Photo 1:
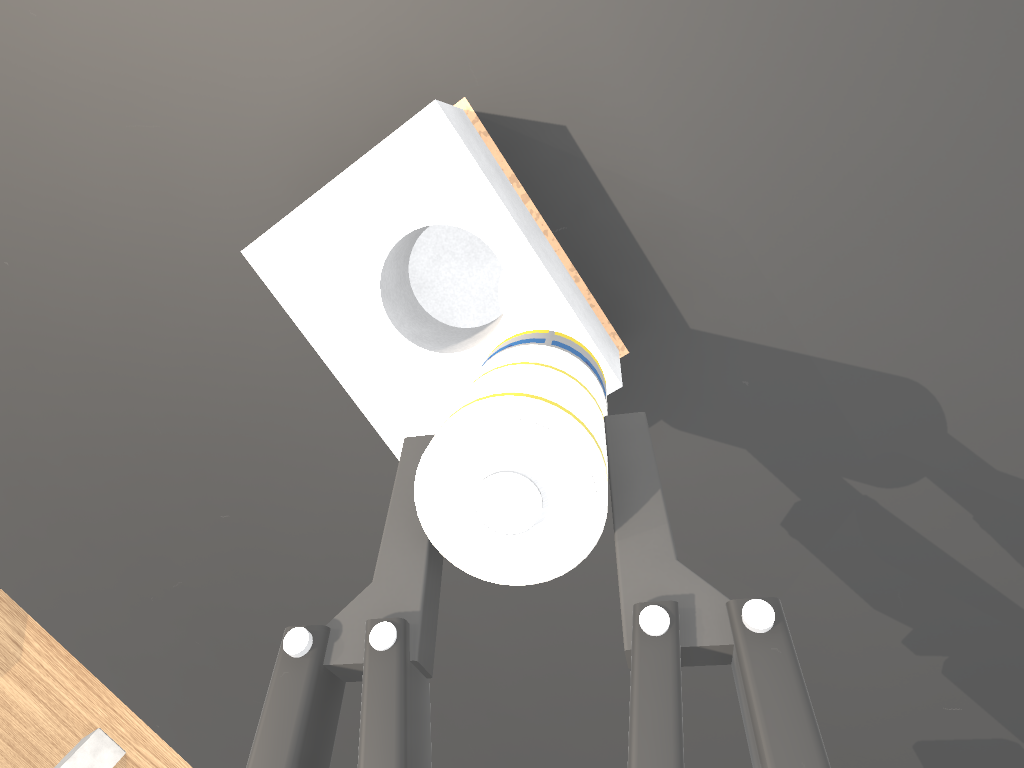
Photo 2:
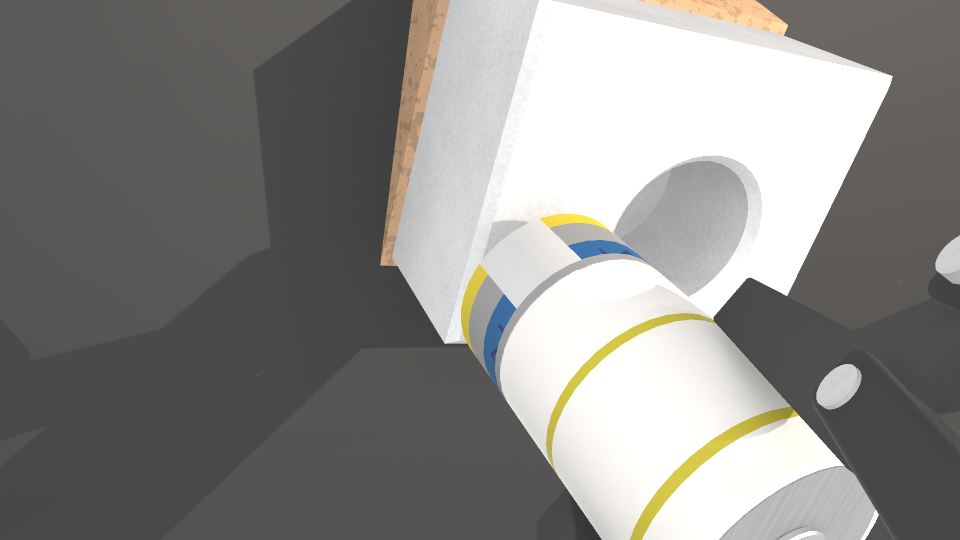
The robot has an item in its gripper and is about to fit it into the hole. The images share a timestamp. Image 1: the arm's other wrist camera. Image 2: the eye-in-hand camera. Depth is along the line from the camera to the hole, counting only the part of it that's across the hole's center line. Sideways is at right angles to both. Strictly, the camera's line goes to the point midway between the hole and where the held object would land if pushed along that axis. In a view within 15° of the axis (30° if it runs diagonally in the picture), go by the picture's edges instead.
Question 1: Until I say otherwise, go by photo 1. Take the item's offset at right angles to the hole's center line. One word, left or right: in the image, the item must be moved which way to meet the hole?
left
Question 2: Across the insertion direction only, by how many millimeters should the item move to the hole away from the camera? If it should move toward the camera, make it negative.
-7.6 mm
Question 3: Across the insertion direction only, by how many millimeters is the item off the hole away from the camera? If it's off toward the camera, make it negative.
+7.6 mm
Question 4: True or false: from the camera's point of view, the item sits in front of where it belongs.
False
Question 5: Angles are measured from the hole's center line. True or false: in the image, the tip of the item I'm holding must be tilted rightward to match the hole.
False
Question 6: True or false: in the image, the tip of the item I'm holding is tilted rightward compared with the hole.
True
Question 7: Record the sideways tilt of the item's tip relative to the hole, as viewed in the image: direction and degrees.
Right, 2°
